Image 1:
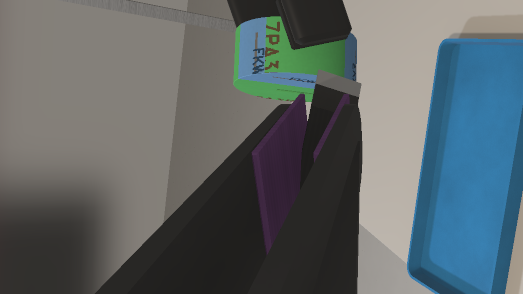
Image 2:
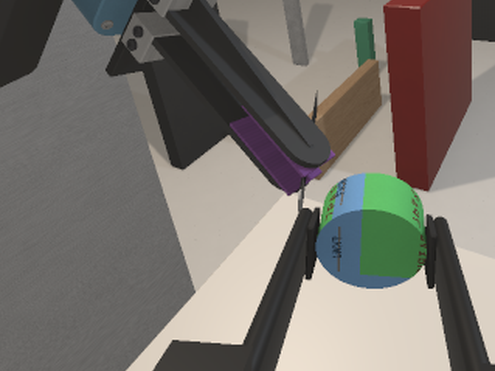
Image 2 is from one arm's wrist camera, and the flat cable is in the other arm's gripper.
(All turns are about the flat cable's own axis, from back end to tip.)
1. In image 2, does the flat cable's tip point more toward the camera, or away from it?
toward
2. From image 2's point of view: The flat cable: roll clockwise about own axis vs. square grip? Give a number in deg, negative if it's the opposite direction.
-30
